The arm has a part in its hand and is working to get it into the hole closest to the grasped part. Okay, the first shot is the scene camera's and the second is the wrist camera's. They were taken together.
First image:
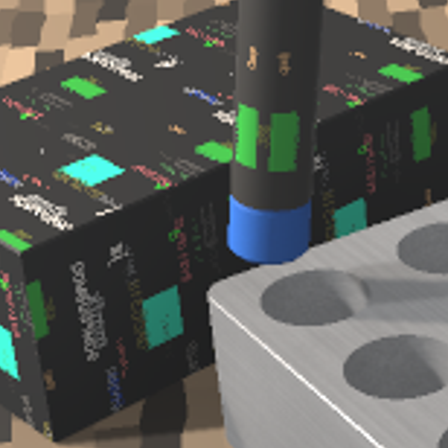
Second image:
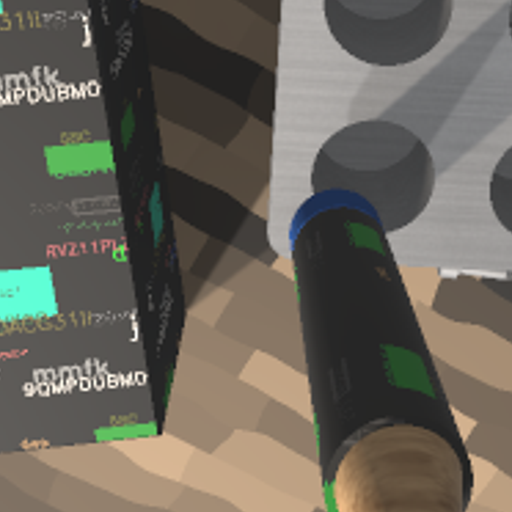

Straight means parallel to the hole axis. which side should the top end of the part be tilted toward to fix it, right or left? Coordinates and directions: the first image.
left
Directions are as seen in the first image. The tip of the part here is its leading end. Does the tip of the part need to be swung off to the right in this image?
Yes.
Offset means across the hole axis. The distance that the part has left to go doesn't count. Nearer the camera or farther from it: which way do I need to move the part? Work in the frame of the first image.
Nearer the camera.
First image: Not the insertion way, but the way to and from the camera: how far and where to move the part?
3.0 mm closer to the camera
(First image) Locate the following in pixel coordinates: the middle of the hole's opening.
(315, 297)
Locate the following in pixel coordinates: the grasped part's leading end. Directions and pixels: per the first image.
(268, 248)
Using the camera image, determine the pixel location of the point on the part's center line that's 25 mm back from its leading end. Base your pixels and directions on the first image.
(274, 132)
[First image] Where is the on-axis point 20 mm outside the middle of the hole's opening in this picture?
(306, 207)
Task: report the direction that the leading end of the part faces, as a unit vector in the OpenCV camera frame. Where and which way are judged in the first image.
[-0.07, 0.89, 0.45]
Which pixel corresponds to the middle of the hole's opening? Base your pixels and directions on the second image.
(373, 178)
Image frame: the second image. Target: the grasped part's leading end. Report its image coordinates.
(335, 231)
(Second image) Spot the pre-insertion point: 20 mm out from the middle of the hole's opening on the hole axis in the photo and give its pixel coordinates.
(377, 225)
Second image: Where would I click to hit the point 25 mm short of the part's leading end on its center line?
(347, 280)
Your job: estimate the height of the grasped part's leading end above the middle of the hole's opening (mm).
10.3
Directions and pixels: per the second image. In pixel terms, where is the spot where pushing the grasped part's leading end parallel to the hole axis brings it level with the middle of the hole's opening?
(334, 207)
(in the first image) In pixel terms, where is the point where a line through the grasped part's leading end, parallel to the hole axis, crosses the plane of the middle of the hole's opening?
(273, 293)
